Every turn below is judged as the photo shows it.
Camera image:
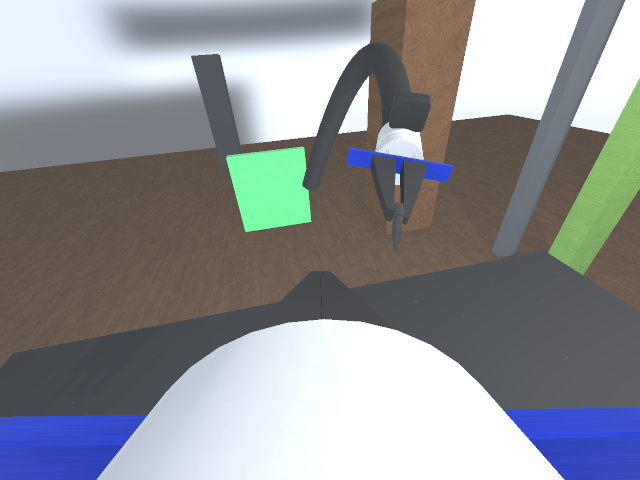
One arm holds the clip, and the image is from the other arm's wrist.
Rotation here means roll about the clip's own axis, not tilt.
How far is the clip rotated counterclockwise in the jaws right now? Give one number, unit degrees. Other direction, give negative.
9
